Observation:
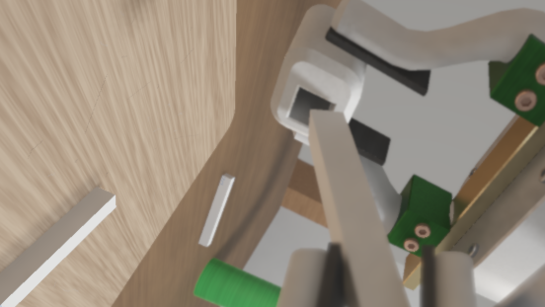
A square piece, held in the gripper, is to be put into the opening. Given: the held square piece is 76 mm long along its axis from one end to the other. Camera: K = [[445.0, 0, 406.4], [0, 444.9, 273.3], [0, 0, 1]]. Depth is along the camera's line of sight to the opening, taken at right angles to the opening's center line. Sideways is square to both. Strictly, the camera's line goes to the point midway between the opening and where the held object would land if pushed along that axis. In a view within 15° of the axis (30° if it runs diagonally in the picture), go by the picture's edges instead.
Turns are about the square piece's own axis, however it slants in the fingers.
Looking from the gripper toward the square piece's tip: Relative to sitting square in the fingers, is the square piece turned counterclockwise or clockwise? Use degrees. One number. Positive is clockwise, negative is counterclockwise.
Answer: +13
